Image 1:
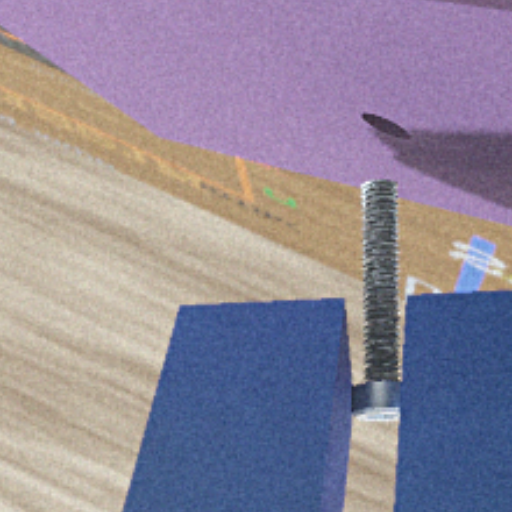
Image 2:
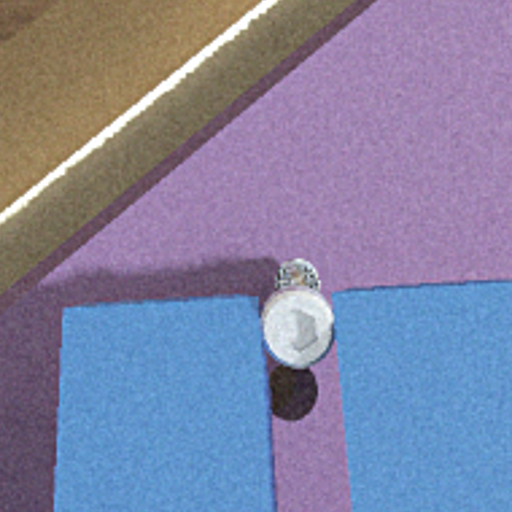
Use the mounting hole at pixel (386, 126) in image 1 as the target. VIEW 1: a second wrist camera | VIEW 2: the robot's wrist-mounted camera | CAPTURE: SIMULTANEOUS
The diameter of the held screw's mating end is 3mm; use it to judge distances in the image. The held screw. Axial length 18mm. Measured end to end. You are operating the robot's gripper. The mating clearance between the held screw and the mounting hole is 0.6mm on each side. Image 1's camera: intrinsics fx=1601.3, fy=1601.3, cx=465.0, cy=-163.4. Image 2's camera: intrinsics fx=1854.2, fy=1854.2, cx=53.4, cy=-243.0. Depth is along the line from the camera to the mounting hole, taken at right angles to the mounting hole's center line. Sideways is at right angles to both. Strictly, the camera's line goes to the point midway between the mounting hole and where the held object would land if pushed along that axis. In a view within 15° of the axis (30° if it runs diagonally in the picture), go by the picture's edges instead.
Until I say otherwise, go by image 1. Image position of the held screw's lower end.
(379, 183)
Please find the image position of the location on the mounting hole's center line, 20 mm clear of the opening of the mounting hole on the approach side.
(269, 379)
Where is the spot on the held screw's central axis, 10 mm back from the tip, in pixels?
(381, 311)
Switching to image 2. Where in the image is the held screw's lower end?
(297, 278)
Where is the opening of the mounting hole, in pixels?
(291, 391)
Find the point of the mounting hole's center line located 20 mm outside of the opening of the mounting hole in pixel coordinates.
(430, 450)
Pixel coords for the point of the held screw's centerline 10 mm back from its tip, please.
(297, 306)
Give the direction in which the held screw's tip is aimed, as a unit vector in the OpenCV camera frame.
[0.13, 0.10, 0.99]
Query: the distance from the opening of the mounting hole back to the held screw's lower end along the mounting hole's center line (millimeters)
2.4
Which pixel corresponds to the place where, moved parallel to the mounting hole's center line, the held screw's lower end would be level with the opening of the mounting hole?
(283, 274)
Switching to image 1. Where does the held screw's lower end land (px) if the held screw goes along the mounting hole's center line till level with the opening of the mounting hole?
(392, 156)
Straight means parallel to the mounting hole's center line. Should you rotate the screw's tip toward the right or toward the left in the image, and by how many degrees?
Toward the right, 24.6°
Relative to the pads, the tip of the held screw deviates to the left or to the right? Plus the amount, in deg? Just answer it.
0.0 deg
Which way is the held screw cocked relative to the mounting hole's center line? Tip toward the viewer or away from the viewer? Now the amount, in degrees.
6.0 deg away
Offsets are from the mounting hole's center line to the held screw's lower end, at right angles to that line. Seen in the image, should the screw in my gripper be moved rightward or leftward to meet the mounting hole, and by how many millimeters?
Leftward, 1.4 mm
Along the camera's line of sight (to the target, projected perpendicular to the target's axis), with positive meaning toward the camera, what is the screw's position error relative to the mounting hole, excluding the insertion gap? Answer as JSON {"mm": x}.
{"mm": -8.0}
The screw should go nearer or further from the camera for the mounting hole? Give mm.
Nearer, 8.0 mm.
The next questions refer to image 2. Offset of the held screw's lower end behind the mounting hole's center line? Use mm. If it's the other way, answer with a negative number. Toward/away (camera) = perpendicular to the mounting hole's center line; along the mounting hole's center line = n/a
-3.2
